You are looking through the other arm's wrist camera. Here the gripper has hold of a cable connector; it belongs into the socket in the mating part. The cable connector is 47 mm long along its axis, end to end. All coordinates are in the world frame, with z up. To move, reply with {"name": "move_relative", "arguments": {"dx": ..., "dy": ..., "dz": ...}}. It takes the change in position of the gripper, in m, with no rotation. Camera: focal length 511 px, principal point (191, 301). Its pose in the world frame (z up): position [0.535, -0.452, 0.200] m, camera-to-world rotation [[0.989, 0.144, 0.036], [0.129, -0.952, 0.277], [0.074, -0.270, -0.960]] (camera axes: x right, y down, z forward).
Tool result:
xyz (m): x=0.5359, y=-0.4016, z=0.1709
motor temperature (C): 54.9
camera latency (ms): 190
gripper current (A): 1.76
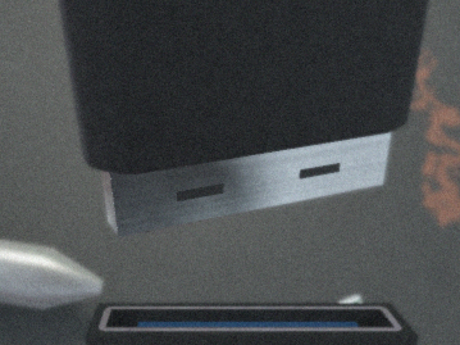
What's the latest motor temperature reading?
54.9 C

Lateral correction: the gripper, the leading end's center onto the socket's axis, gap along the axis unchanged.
{"name": "move_relative", "arguments": {"dx": -0.0001, "dy": -0.0024, "dz": 0.0027}}

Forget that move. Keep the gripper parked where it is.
{"name": "move_relative", "arguments": {"dx": 0.0000, "dy": 0.0000, "dz": 0.0000}}
